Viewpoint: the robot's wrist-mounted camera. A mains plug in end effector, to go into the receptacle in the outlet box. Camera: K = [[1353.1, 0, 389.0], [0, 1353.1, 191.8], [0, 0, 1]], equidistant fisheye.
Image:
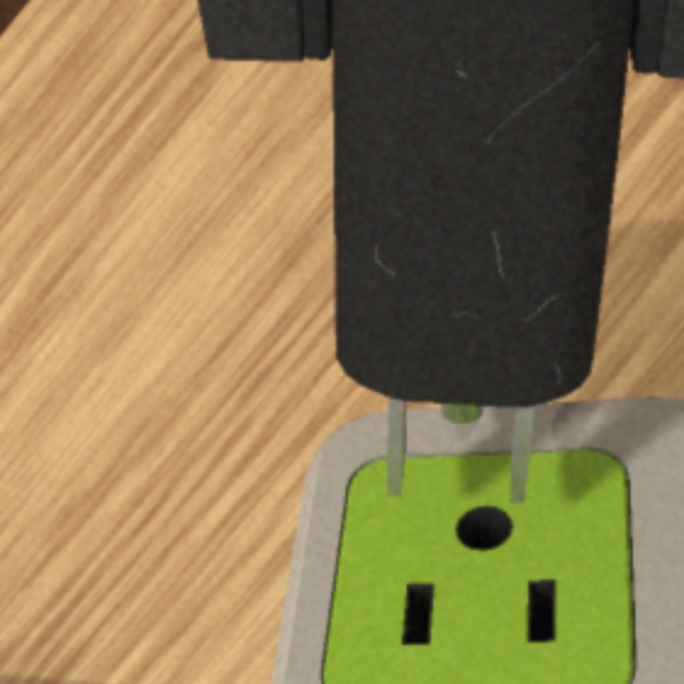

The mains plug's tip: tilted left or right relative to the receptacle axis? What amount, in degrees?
10 deg left

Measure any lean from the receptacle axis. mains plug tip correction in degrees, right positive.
10

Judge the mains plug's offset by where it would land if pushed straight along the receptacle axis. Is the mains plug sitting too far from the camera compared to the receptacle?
Yes

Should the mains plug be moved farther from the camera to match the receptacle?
No

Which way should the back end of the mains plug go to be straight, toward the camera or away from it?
Toward the camera, by 6°.
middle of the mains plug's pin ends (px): (459, 448)
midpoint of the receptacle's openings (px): (482, 572)
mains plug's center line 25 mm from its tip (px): (470, 256)
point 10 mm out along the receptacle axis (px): (472, 514)
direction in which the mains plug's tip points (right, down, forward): [-0.01, 0.85, 0.52]
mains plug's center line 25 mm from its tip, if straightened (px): (429, 276)
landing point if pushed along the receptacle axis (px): (465, 484)
